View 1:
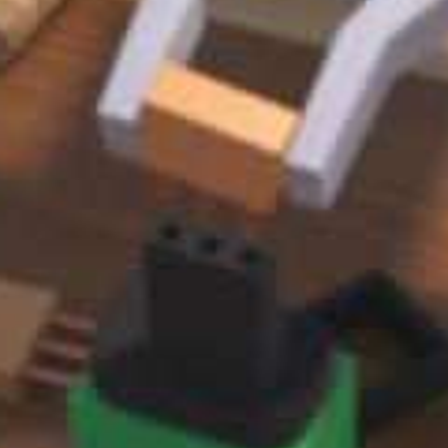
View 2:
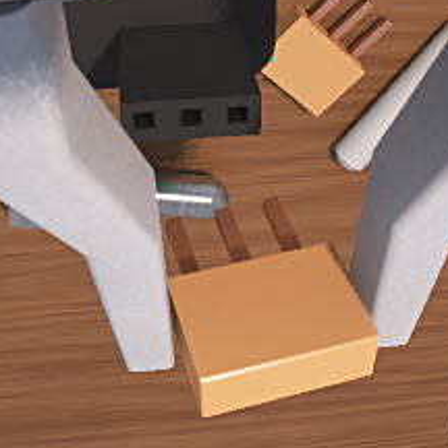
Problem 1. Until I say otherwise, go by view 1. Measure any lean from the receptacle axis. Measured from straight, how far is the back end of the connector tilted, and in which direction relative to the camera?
12°, toward the camera
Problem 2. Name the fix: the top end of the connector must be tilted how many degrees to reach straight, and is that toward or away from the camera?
12 degrees away from the camera
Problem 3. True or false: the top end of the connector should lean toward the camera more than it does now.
False
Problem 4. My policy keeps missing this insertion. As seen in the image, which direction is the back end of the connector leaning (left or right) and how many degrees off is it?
Right, 6 degrees
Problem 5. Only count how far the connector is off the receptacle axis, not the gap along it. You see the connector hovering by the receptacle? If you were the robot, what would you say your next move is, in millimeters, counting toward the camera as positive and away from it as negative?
-9 mm
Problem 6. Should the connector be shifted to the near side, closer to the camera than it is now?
No
